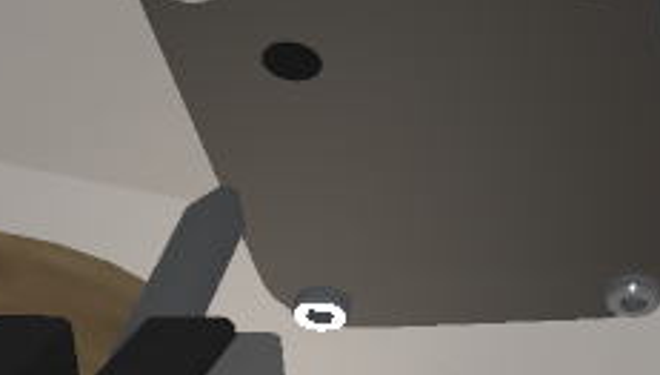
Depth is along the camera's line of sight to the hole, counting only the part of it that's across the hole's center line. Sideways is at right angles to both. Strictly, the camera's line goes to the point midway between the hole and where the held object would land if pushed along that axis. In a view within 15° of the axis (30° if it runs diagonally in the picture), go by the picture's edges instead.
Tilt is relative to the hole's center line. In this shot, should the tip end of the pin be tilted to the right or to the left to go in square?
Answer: It should be tilted to the left.
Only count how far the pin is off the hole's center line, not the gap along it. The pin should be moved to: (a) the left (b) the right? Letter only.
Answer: b
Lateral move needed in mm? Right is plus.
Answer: 1.7 mm
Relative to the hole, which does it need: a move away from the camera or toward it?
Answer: toward
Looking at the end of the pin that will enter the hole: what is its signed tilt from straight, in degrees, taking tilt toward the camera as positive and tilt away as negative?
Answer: -4°
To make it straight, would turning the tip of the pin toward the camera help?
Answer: Yes
